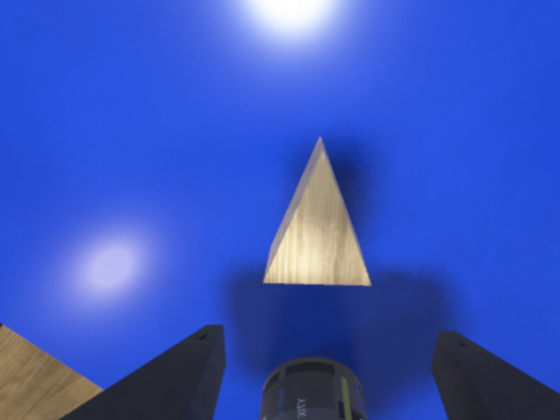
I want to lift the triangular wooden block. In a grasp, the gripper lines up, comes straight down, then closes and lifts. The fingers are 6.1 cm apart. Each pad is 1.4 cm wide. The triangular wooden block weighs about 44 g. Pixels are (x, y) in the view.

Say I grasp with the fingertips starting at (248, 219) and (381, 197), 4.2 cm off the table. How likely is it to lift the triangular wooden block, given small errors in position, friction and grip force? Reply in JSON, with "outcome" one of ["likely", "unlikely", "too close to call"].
{"outcome": "too close to call"}
